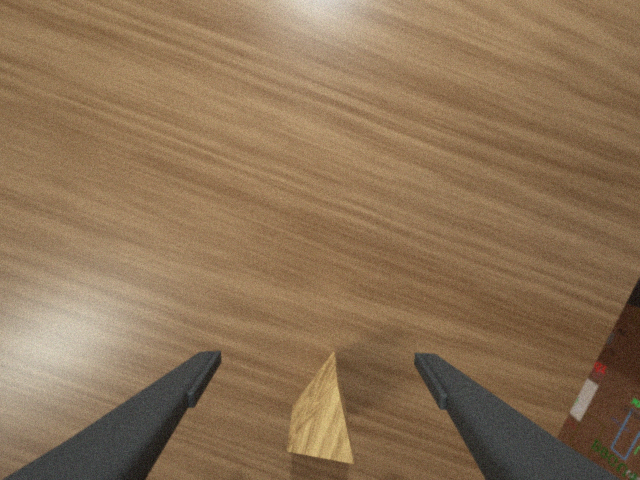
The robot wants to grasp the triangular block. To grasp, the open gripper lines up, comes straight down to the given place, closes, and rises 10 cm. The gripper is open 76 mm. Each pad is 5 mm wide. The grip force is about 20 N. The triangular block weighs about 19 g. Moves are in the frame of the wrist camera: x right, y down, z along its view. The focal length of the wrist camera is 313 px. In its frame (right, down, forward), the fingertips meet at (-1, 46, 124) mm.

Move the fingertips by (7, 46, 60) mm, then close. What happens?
It's held firmly, and lifts cleanly.

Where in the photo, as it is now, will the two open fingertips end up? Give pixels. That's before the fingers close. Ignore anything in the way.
(266, 397) and (395, 398)
